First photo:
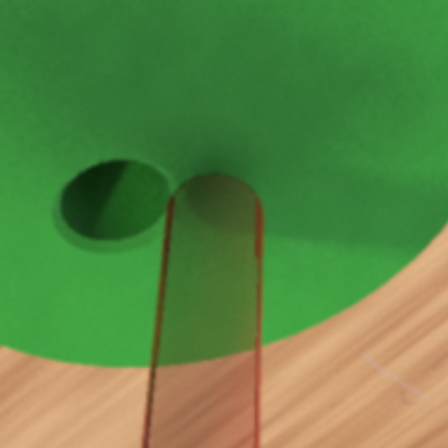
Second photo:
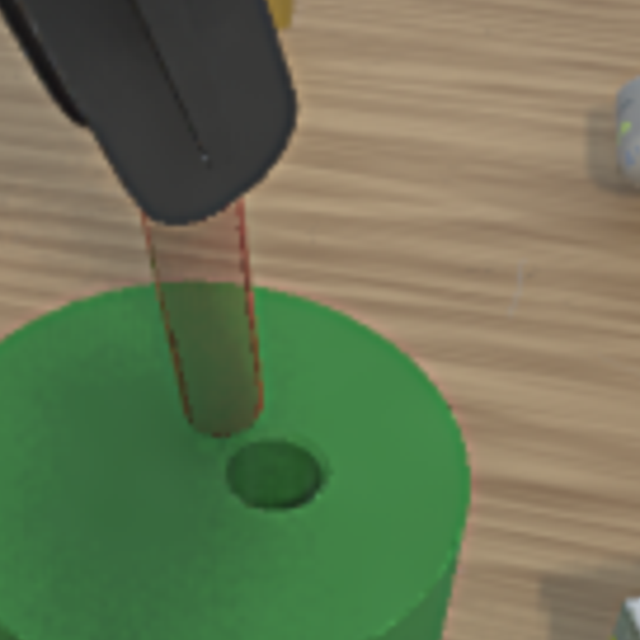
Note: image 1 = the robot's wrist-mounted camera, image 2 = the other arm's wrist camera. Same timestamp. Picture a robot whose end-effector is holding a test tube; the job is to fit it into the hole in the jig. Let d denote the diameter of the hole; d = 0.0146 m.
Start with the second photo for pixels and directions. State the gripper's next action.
Tilt the test tube's rear end 4° right and 18° to the far side, pivoting on its tip. Move the test tube 8.1 mm right and 9.1 mm to the near side. Then push it straight in.
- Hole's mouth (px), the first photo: (116, 207)
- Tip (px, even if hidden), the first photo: (215, 212)
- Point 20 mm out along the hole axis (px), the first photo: (141, 319)
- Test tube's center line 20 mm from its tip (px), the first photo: (210, 296)
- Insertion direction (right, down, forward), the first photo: [-0.18, -0.65, 0.74]
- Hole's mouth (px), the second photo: (274, 468)
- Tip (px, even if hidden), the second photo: (223, 403)
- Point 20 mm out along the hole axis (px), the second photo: (279, 373)
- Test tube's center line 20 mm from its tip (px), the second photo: (212, 339)
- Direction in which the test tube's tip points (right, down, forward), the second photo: [0.15, 0.43, 0.89]
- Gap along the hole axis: 4.5 mm
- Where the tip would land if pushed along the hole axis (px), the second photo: (222, 423)
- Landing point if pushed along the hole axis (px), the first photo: (208, 188)
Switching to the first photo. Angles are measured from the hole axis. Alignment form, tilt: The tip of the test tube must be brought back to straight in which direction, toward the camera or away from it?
The tip must be brought back 16° toward the camera.
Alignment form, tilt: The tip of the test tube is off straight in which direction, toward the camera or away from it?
The tip is off straight by 16° away from the camera.
